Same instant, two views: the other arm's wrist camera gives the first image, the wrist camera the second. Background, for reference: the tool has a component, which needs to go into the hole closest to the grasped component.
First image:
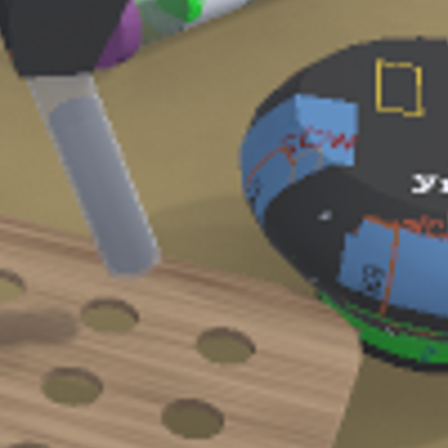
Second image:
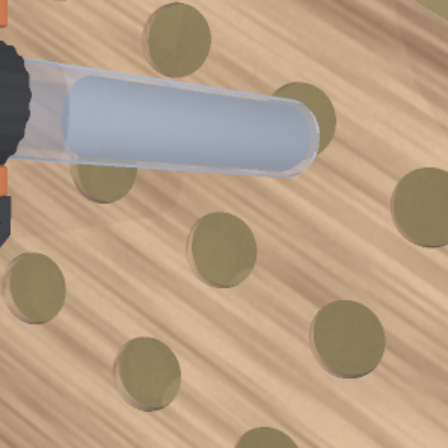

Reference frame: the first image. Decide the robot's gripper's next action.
Tilt the component's tail end 24° to the right, pivoting on its leading end. Move the component 3.0 mm to the left and 0.8 mm further from the camera. Then slide it straight in.
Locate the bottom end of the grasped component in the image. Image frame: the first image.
(134, 264)
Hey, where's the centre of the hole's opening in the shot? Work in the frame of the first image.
(109, 315)
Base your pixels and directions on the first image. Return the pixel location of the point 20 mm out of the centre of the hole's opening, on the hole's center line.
(121, 208)
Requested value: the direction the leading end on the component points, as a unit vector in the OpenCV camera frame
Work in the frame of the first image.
[0.29, 0.79, 0.54]
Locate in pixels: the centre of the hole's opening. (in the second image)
(298, 121)
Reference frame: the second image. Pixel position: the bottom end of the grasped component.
(292, 139)
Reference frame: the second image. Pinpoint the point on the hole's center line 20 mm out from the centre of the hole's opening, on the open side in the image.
(241, 125)
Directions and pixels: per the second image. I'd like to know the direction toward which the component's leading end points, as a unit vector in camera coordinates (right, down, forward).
[0.64, 0.10, 0.77]
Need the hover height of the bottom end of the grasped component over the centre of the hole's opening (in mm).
10.8 mm
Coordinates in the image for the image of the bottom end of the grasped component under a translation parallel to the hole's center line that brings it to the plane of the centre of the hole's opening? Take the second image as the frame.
(319, 135)
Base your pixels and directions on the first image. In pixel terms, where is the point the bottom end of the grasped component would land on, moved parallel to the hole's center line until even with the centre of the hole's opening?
(127, 320)
